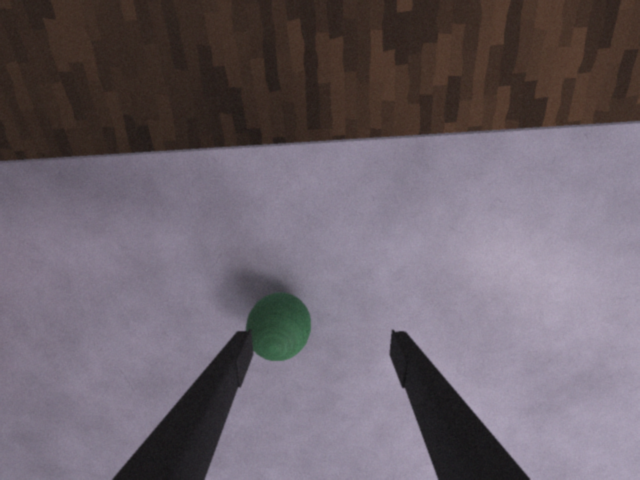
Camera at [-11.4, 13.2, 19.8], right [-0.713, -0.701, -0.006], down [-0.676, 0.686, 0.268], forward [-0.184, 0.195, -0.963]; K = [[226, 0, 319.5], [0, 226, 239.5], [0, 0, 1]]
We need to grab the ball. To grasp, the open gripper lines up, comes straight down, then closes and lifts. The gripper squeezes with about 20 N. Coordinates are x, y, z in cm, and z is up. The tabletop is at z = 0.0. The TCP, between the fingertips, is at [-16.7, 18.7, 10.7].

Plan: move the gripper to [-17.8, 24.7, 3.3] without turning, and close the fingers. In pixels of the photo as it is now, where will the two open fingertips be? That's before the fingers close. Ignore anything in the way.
[242, 330] and [319, 330]

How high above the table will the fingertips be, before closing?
3.3 cm

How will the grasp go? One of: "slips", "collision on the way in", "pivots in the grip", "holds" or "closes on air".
holds

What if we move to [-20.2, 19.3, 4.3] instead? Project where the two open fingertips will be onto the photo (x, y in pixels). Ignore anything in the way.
[305, 315] and [389, 315]

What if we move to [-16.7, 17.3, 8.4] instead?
[280, 298] and [396, 298]

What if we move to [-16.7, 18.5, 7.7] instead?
[269, 304] and [378, 304]

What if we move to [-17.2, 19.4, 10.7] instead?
[249, 355] and [384, 356]
